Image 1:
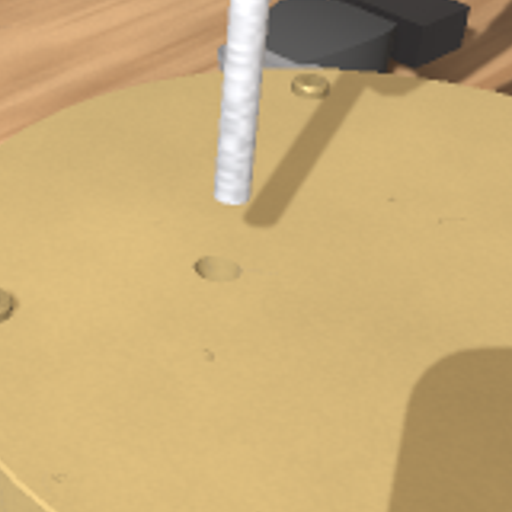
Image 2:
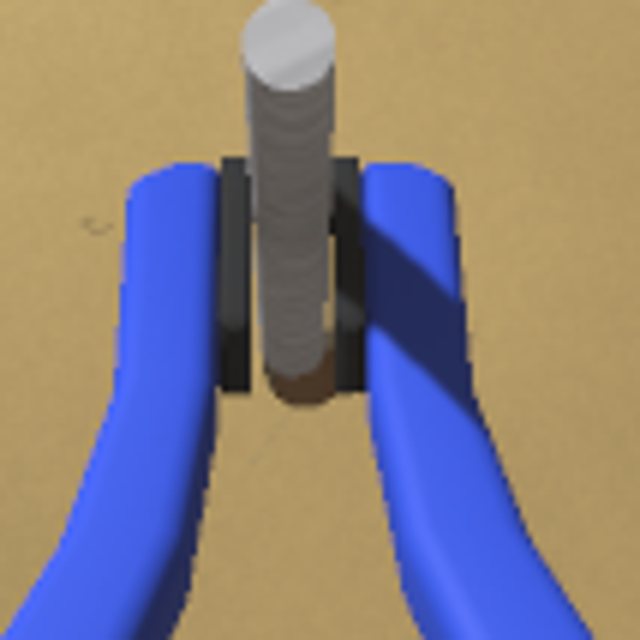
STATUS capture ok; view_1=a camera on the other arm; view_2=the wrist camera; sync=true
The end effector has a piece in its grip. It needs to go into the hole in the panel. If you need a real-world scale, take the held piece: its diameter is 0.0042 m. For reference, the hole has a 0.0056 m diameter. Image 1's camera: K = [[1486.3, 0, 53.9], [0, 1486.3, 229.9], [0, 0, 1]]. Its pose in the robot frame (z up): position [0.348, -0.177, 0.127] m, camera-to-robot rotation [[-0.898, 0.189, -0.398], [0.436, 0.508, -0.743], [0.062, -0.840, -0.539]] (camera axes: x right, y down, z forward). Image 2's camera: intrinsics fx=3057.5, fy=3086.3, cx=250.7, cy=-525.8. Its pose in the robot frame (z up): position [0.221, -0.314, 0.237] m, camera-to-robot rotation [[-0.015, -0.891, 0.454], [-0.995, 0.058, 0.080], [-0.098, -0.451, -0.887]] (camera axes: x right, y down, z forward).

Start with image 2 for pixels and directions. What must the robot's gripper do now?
Swing the piece's back end 4.8° left, pivoting on its lower end. Shift the piece 1 mm up in the image. Then guide it straight in.
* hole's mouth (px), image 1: (217, 268)
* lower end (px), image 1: (231, 195)
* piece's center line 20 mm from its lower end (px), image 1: (247, 32)
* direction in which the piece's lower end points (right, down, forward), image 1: [-0.03, 0.88, 0.48]
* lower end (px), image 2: (292, 342)
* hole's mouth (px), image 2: (305, 365)
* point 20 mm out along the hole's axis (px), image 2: (278, 300)
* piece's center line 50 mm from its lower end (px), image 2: (290, 133)
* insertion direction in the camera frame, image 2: [0.10, 0.45, 0.89]
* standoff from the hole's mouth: 10 mm
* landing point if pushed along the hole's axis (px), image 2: (305, 373)
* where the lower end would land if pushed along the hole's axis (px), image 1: (221, 268)
